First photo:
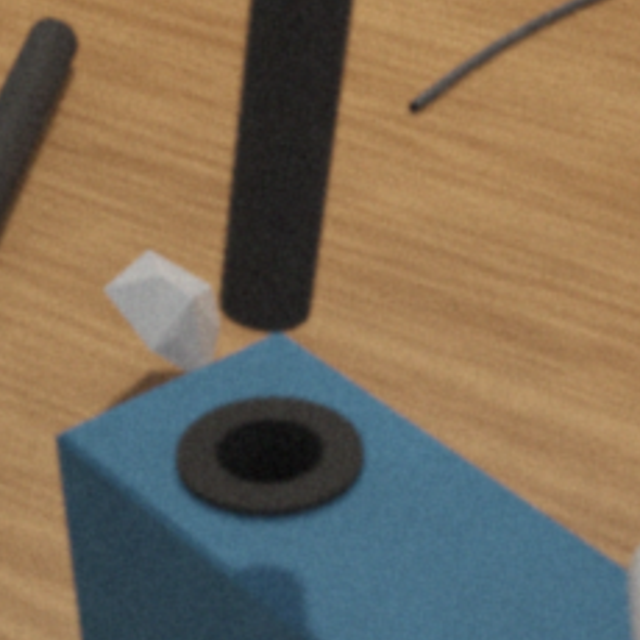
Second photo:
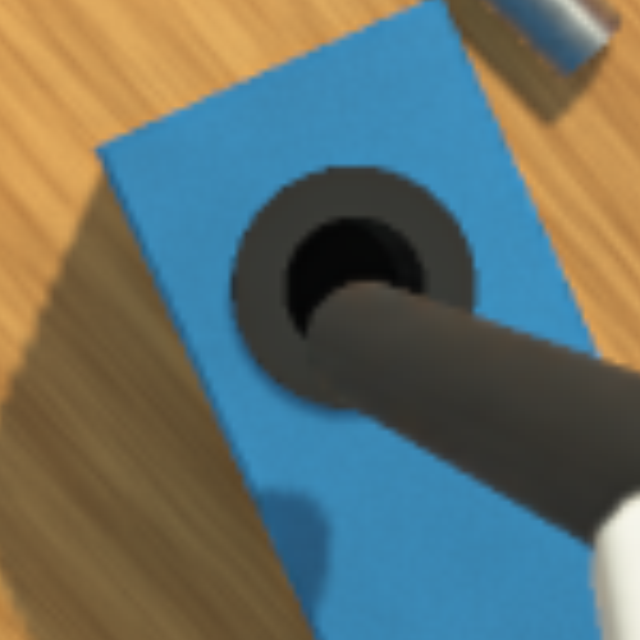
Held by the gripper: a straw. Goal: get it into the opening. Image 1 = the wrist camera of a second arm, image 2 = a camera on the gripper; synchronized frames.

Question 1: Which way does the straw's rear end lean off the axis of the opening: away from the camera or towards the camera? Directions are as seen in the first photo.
Towards

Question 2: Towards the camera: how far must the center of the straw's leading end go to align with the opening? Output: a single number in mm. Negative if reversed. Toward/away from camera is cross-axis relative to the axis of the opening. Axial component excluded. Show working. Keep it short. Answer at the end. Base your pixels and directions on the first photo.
Tip at [265, 305], opening at [269, 450]
Gap along the axis ≈ 23.1 mm
Pushed straight in, it lands at [272, 472]
Its miss has a component of 22.1 px towards the camera
Scale that way ≈ 5.14 px/mm
Offset = 22.1 / 5.14 = 4.3 mm
Answer: -4.3

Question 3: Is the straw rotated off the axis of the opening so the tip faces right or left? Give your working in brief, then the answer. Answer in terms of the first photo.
Tip at [265, 305]
30 mm back along its center line: [294, 60]
If it were straight, that would be at [253, 55]
The difference has a component of 41.2 px right
At about 9.92 px/mm, that's 41.2 / 9.92 = 4.2 mm
Its rear end leans asin(4.2 / 30) = 8° that way, so its tip points left
Answer: Left
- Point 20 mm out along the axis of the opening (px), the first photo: [263, 308]
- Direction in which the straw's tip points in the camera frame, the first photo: [-0.14, 0.74, 0.66]
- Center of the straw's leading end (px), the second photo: [367, 344]
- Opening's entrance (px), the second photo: [355, 287]
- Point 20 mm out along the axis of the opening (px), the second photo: [372, 292]
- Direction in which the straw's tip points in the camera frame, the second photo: [-0.13, -0.18, 0.98]
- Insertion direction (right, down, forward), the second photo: [0.00, -0.12, 0.99]
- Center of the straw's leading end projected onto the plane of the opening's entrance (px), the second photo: [347, 334]

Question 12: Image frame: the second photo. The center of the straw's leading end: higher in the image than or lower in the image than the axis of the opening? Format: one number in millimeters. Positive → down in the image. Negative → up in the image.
4.3
